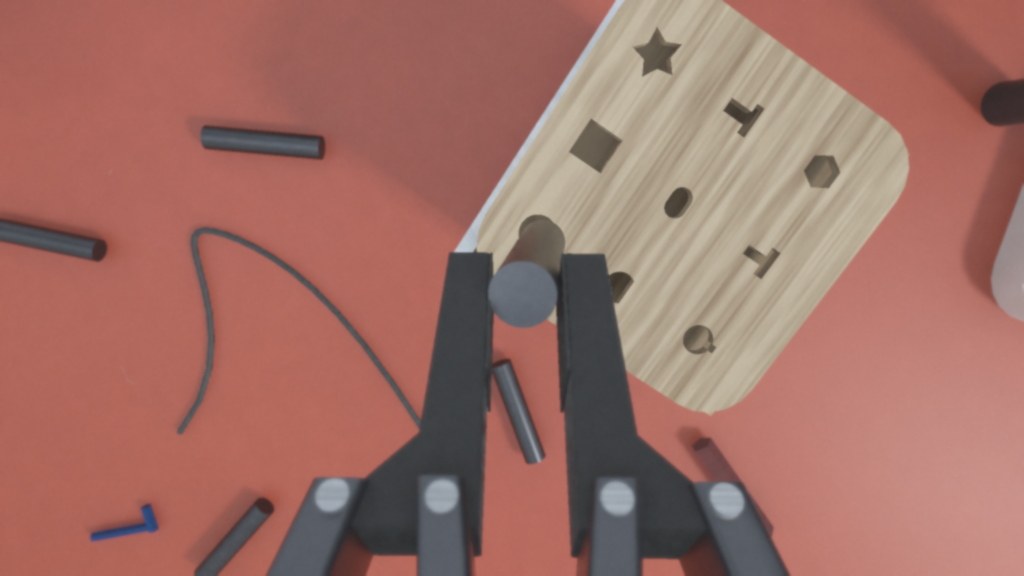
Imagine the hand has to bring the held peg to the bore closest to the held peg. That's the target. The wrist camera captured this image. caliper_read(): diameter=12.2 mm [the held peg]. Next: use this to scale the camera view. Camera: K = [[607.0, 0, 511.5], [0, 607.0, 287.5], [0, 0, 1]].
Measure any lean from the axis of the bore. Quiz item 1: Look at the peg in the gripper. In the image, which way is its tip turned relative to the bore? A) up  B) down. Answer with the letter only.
A
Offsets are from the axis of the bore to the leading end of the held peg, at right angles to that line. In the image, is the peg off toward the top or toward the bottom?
Top
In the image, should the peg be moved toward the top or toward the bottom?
Bottom
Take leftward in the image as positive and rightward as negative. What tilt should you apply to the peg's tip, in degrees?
6°
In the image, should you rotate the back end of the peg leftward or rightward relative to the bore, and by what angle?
Rightward, 6°
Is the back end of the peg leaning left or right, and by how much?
Left, 6°
